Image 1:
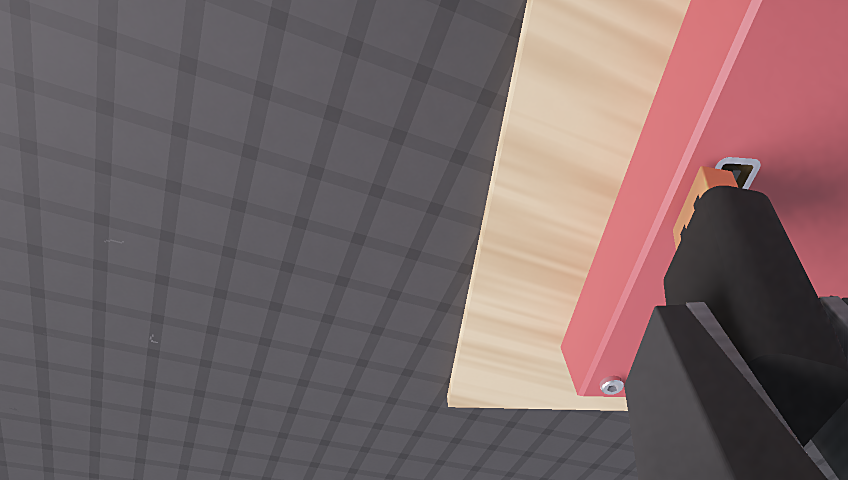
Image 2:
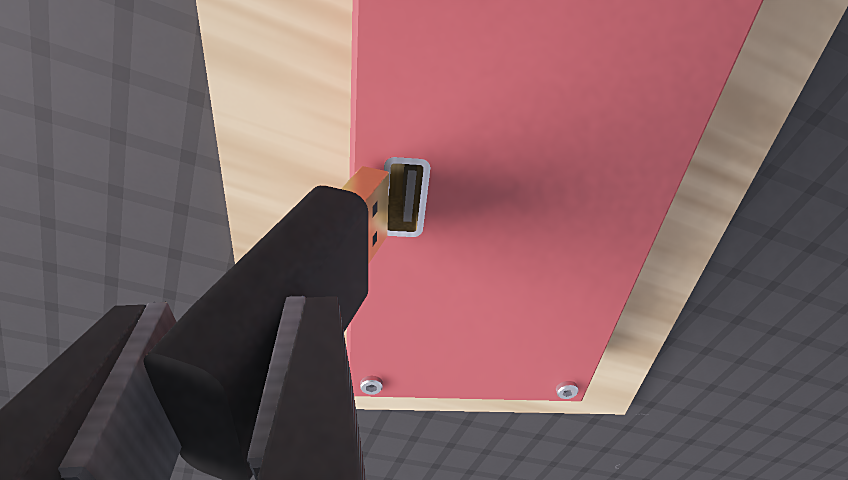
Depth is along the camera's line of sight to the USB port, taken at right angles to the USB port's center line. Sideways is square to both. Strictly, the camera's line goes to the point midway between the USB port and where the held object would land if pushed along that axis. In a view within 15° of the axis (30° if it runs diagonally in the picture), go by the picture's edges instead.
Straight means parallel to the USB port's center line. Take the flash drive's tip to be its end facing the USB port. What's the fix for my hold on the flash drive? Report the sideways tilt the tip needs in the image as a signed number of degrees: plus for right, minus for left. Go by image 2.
-20.5°
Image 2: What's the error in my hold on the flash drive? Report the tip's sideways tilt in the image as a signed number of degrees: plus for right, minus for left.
20.5°
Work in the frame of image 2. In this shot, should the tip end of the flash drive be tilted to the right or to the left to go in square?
It should be tilted to the left.
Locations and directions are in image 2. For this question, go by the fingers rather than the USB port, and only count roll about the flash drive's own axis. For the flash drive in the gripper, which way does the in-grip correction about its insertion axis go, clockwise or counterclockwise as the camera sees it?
counterclockwise
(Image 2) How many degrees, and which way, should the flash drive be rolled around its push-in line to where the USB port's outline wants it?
2.0° clockwise.
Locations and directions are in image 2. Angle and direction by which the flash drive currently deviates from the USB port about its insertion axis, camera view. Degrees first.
2.0° counterclockwise
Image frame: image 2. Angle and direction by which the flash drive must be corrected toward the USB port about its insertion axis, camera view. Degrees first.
2.0° clockwise
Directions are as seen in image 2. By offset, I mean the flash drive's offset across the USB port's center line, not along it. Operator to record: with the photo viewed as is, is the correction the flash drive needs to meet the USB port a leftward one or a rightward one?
Rightward
